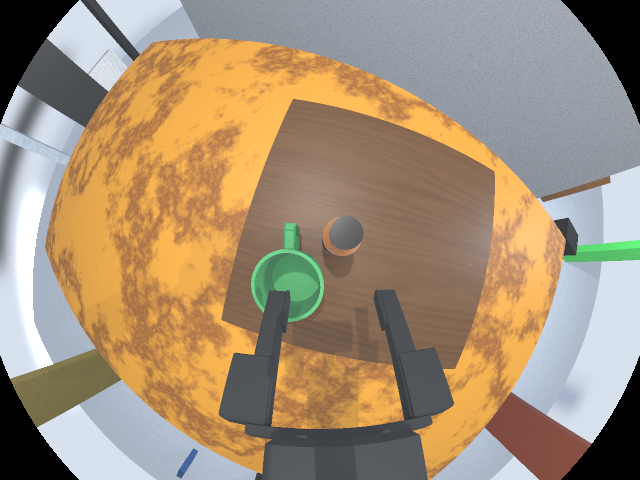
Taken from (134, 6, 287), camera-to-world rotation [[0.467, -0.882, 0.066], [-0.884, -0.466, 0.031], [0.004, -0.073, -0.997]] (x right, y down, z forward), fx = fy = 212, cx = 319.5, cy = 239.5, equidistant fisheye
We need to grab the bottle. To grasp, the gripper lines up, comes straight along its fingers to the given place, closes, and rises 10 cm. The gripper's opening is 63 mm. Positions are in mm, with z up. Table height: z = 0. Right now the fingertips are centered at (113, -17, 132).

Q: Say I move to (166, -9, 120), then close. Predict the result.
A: The fingers miss it, and close on air.

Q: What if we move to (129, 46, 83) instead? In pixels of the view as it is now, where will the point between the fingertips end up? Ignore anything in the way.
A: (280, 240)

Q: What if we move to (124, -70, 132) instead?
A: (398, 310)

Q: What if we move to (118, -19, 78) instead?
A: (333, 281)

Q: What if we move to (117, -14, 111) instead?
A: (330, 284)

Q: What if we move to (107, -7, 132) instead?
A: (317, 296)

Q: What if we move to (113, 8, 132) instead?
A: (303, 279)

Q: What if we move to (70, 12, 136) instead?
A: (272, 326)

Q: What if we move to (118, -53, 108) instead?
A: (369, 302)
